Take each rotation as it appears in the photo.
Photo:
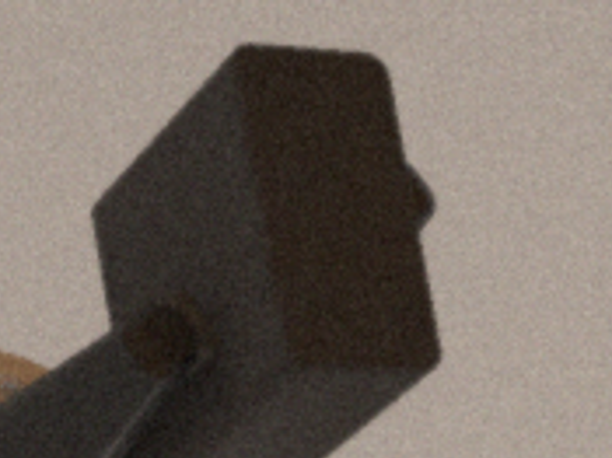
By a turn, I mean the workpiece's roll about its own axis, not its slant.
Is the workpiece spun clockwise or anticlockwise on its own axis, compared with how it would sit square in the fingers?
Clockwise
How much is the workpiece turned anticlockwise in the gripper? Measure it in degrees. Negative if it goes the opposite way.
-30
